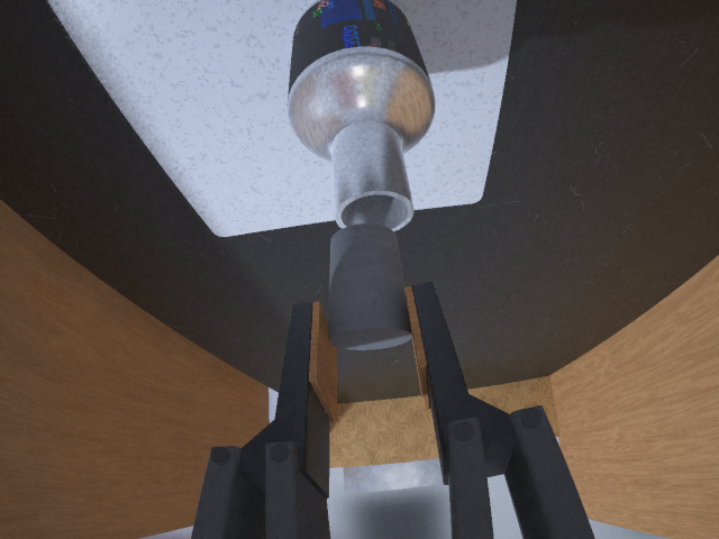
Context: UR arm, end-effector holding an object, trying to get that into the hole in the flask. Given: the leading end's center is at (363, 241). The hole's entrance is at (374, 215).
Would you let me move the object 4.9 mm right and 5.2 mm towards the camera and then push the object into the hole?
No. That move goes the wrong way. Shift the object 4.9 mm right and 5.2 mm away from the camera. Then push it straight in.
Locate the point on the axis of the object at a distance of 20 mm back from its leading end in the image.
(367, 294)
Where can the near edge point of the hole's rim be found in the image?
(373, 194)
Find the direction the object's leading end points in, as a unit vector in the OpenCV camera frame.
[-0.05, -0.91, 0.42]
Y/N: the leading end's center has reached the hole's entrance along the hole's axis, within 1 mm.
no
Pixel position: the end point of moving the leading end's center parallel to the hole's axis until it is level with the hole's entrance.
(360, 208)
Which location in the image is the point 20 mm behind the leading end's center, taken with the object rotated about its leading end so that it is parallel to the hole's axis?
(368, 293)
